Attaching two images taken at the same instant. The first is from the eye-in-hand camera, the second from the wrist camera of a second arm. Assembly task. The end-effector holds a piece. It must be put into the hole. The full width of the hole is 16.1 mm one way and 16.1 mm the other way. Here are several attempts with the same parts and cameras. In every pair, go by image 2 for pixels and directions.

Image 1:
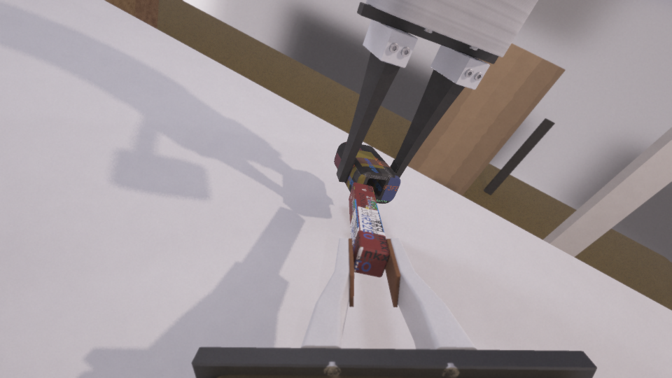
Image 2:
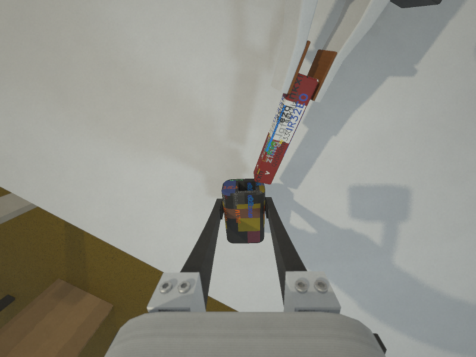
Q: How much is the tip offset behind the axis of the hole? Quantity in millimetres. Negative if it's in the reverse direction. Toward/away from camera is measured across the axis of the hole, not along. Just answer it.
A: 3.3

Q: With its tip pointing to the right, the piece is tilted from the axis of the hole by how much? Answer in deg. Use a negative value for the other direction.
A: -19

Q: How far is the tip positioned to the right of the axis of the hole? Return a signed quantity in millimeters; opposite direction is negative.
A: 13.3
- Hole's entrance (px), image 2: (247, 185)
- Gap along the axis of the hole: 5.5 mm

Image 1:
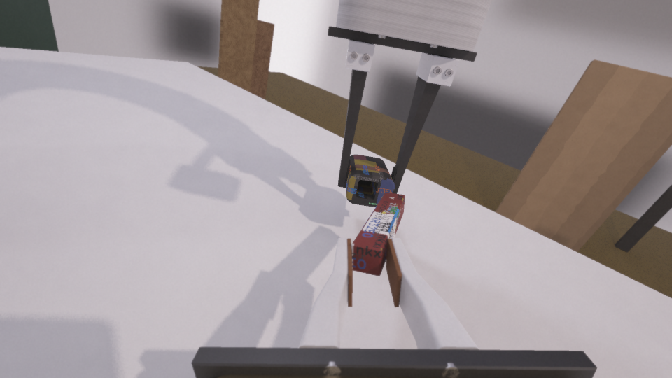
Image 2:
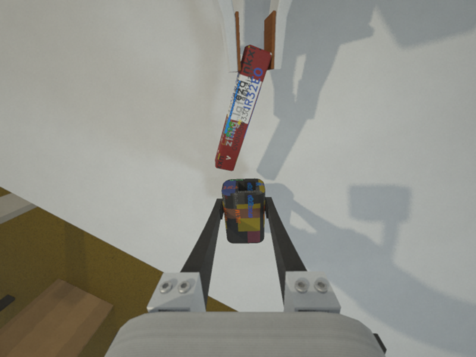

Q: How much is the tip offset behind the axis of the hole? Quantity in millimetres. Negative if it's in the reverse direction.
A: -0.5

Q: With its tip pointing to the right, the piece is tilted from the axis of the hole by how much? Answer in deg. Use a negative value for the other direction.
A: -20

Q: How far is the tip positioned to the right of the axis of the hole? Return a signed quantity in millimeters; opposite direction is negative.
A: -19.0
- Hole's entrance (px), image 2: (247, 185)
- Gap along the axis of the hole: 21.7 mm

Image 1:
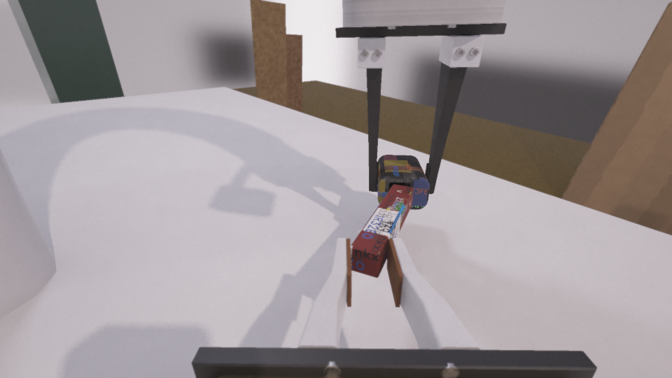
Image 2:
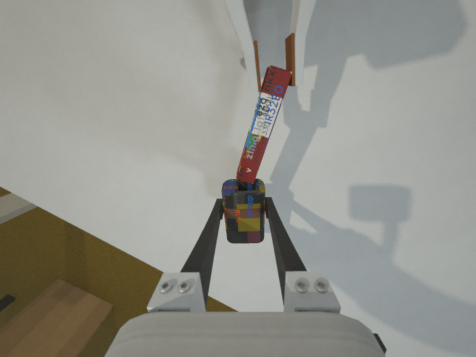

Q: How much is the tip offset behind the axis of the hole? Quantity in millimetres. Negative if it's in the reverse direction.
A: -2.1

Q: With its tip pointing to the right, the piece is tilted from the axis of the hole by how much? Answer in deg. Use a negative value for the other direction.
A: -18

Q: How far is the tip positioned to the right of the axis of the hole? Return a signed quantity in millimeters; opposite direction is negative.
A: -1.7
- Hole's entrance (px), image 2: (247, 185)
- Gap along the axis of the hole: 9.3 mm
